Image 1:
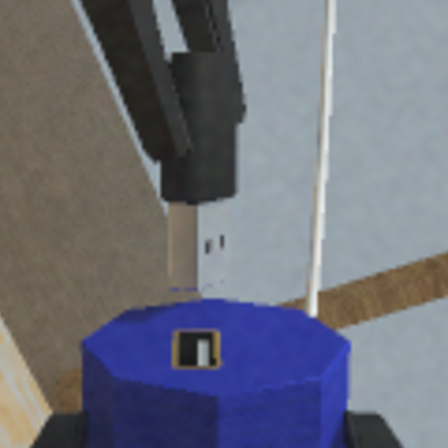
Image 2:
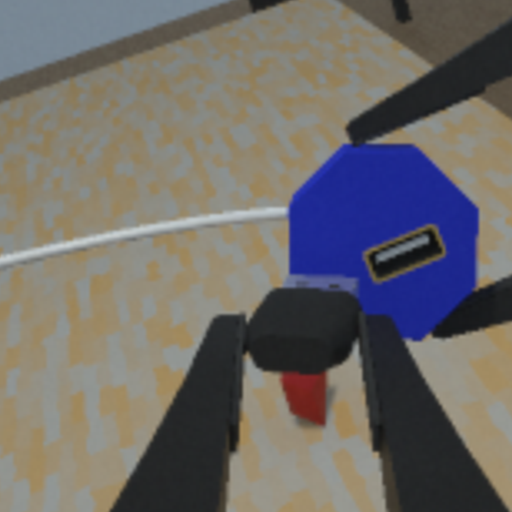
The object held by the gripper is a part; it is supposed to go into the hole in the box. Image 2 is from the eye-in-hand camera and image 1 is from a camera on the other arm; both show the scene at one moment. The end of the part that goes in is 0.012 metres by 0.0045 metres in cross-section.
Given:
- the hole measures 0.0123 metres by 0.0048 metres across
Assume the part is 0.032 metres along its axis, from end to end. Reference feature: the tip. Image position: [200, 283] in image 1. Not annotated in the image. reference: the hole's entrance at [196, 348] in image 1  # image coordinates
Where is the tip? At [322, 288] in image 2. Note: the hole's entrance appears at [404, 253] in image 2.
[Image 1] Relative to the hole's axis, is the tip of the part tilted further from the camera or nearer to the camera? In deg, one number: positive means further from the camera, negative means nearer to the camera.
-8

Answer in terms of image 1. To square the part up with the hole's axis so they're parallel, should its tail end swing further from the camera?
No

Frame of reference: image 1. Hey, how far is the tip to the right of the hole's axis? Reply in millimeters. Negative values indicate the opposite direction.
0.6

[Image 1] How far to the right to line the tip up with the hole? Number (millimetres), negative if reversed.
-0.6

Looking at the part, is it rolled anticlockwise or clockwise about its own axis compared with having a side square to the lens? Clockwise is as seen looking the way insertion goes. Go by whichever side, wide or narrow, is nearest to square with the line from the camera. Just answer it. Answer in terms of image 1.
Clockwise

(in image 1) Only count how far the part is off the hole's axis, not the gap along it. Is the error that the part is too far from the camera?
Yes

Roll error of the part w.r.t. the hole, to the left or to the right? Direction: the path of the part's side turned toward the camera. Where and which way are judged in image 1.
Left
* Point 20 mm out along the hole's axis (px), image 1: [196, 195]
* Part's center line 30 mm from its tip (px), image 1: [199, 67]
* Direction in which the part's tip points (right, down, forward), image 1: [0.00, 0.99, 0.13]
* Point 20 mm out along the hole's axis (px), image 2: [414, 278]
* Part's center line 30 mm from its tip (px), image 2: [293, 349]
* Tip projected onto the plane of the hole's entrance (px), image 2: [323, 283]
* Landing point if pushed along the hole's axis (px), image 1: [200, 310]

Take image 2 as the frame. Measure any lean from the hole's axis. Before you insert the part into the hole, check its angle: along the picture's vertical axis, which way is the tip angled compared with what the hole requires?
Up

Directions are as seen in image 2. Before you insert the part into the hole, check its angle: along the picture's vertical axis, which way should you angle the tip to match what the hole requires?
Down
